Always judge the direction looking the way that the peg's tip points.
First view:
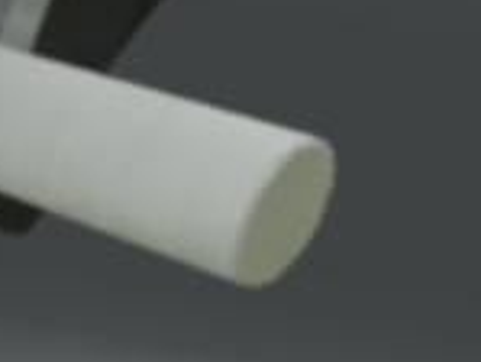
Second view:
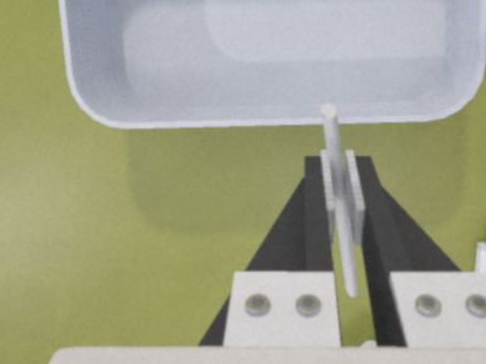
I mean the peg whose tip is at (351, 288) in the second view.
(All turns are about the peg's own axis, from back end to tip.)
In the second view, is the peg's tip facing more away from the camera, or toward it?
Away
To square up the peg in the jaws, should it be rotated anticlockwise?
No
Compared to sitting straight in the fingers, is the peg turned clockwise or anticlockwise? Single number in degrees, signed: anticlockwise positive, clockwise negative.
9
